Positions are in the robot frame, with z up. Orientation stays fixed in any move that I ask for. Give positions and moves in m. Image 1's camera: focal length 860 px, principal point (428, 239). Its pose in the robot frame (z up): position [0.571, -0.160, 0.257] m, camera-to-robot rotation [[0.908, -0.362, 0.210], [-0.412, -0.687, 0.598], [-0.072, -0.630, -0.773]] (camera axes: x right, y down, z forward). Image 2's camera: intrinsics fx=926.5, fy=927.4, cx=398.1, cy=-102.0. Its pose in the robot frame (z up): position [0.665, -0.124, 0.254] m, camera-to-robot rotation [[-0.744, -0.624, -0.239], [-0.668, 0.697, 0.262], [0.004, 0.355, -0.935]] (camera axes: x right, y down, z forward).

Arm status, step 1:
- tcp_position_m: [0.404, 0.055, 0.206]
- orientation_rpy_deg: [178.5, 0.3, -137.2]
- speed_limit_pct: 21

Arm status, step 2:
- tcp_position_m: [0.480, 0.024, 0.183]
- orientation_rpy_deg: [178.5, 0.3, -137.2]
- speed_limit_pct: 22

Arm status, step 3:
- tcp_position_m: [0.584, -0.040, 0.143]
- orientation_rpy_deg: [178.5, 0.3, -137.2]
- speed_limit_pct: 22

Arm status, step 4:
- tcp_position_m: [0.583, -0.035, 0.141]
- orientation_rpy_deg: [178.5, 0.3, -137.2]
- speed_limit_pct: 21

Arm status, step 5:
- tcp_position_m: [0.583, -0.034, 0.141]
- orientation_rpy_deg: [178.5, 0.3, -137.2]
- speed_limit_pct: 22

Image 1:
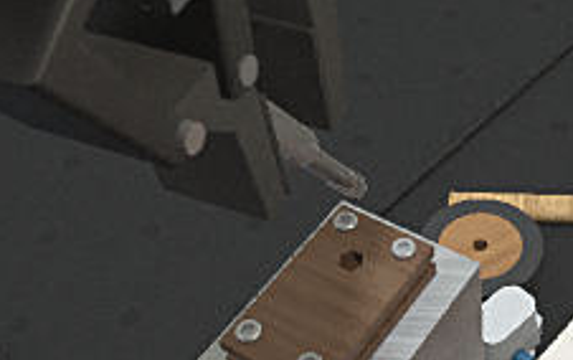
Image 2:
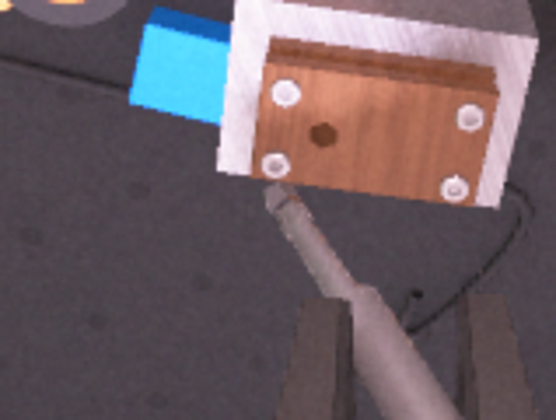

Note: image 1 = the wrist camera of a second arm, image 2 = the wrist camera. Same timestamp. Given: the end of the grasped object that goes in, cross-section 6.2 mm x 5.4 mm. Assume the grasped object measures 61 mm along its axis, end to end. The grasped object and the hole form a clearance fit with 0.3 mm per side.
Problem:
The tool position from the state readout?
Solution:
[0.583, -0.034, 0.141]

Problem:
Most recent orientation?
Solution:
[178.5, 0.3, -137.2]

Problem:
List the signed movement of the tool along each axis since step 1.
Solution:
[0.179, -0.089, -0.065]
